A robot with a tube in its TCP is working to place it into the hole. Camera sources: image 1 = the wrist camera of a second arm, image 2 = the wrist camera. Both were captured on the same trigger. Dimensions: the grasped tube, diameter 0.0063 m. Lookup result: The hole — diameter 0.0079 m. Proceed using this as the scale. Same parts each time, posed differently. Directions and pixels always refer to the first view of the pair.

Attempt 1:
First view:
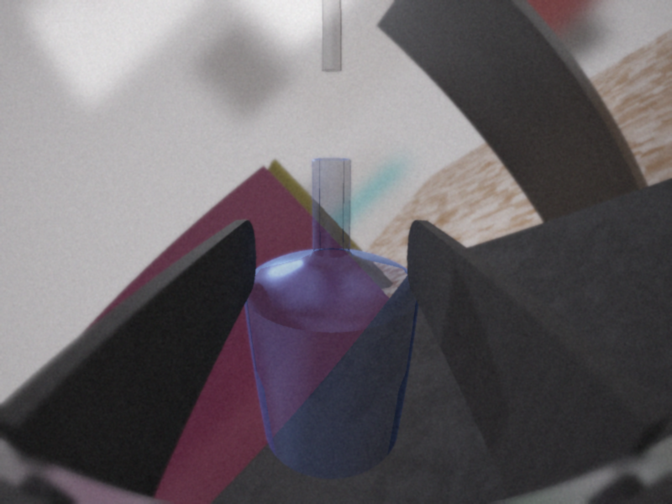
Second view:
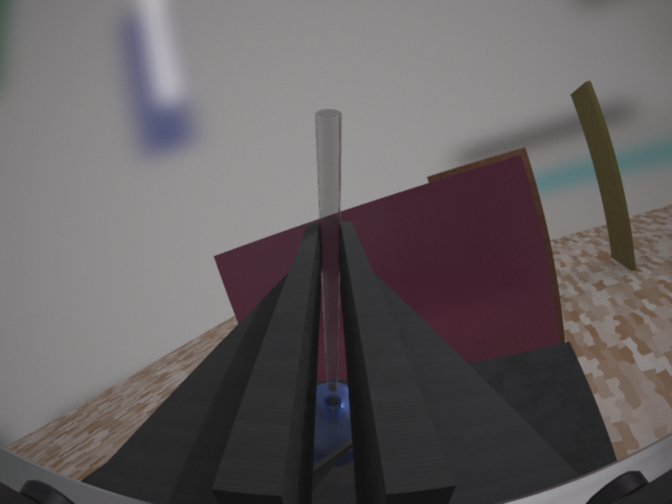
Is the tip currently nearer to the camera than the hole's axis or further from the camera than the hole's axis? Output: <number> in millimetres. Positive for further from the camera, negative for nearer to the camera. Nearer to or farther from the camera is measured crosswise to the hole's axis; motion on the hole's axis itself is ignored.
0.0
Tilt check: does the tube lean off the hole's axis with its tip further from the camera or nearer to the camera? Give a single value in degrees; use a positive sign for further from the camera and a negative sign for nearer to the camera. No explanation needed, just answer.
0.0
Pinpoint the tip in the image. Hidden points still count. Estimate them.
[331, 70]

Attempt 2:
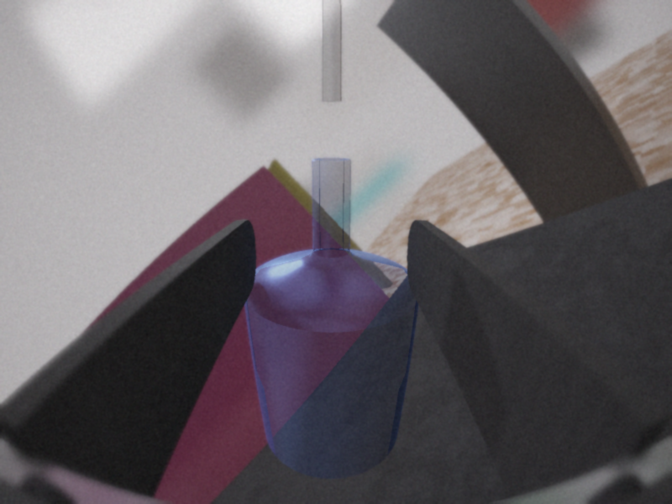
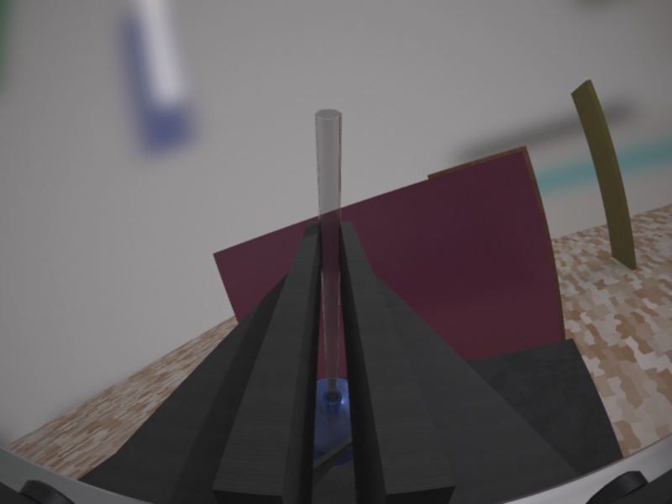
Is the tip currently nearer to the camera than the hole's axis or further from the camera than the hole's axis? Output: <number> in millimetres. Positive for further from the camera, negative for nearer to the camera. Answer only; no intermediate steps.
0.0
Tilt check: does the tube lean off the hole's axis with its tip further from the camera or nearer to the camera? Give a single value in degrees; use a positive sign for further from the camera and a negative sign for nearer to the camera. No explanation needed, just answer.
0.0
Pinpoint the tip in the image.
[331, 101]
